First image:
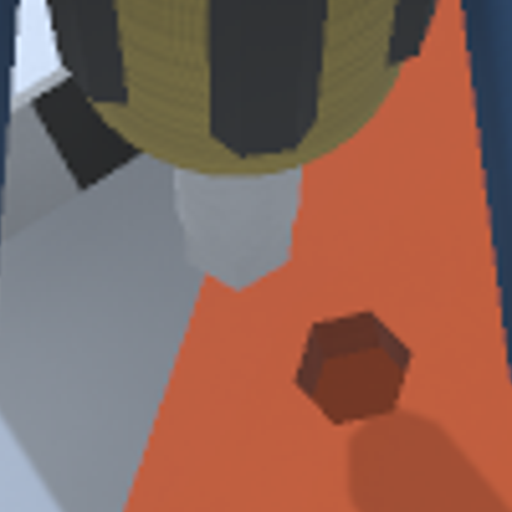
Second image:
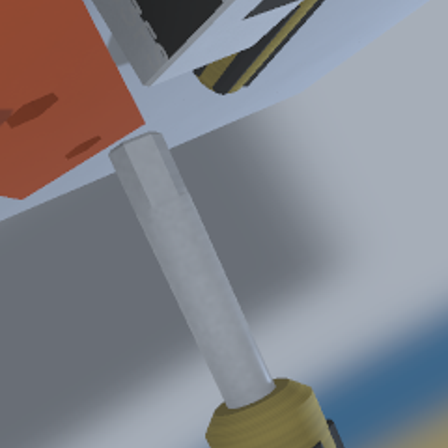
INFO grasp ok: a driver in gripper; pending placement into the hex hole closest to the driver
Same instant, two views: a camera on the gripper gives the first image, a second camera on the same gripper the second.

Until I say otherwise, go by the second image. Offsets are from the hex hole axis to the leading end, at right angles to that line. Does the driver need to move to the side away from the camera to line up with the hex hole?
No

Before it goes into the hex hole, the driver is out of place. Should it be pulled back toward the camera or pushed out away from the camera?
Pulled back

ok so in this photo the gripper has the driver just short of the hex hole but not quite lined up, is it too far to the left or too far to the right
too far to the right

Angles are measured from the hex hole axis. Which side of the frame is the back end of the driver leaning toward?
Left
